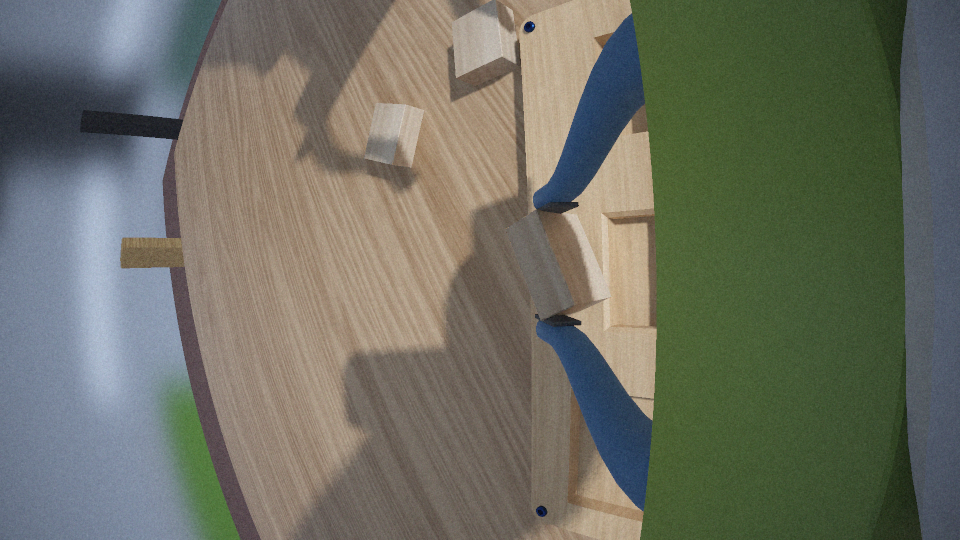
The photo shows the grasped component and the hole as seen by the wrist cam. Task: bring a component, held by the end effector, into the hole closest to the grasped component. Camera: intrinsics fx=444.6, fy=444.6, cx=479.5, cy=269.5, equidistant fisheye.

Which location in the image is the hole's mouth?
[633, 272]
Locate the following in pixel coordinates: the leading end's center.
[579, 262]
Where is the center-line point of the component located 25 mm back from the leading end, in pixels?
[539, 265]
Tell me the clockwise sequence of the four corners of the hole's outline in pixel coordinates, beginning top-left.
[605, 217], [659, 213], [661, 329], [607, 327]
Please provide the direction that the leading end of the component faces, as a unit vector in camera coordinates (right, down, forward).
[0.65, -0.04, 0.76]
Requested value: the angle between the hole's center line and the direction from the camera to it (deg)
21°
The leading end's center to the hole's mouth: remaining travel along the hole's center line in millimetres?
1.5 mm
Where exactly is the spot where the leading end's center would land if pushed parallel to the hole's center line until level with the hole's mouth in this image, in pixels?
[581, 262]
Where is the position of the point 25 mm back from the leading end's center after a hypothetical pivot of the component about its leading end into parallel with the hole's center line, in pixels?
[539, 263]
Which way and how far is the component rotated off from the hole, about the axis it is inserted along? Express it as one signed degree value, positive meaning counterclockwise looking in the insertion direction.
+23°
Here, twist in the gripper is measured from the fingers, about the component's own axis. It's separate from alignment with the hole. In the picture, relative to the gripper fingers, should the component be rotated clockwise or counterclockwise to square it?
It should be rotated clockwise.
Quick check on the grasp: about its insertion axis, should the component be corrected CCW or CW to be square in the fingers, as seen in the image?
CW
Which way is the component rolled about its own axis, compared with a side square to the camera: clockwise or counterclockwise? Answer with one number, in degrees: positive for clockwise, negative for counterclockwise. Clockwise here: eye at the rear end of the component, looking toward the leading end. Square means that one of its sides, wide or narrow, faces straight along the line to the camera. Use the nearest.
-21
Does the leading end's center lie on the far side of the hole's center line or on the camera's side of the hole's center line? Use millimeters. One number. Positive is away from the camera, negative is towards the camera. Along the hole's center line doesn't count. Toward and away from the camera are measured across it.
18.7
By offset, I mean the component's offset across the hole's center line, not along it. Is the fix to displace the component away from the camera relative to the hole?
No
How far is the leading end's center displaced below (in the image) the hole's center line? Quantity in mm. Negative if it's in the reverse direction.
-3.7
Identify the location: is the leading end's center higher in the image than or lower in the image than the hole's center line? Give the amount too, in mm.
Higher, 3.7 mm
